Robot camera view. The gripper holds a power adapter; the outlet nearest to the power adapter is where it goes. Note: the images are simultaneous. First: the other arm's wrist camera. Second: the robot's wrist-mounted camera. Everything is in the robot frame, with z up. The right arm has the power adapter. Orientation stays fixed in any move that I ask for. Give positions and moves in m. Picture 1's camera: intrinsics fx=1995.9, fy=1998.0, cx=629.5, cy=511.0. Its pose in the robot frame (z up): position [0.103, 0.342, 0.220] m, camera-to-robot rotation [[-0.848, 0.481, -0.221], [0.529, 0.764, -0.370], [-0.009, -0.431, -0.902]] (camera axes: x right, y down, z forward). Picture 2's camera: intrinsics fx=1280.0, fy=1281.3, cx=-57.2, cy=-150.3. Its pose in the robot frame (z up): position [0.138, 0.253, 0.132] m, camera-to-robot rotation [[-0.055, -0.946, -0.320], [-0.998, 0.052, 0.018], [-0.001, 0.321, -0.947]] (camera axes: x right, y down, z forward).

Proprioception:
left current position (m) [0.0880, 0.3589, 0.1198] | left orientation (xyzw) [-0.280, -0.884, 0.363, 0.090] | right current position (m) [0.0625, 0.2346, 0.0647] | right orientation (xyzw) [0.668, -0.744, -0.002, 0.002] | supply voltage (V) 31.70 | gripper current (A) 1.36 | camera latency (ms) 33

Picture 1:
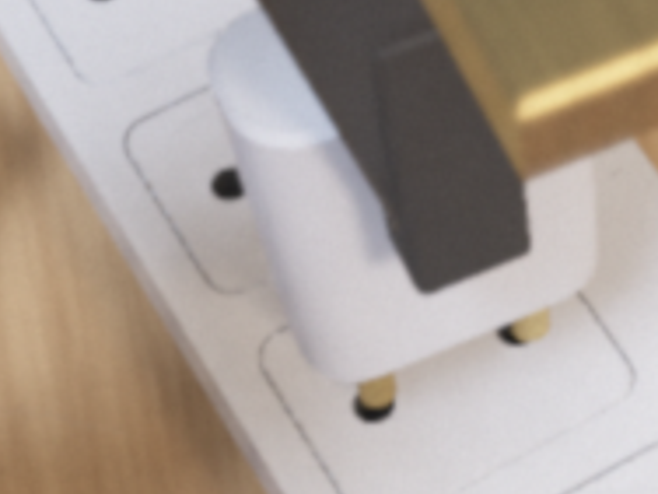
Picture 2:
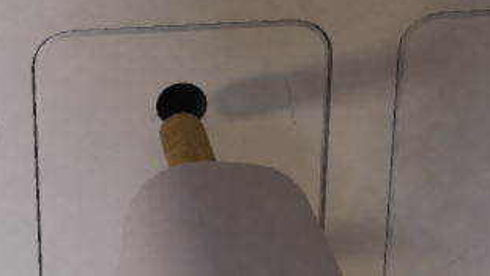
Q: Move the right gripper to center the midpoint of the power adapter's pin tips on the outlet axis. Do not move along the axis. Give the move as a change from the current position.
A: [0.0007, -0.0017, 0.0000]
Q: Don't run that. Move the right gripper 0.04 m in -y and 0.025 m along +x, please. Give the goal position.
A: [0.0875, 0.1946, 0.0647]
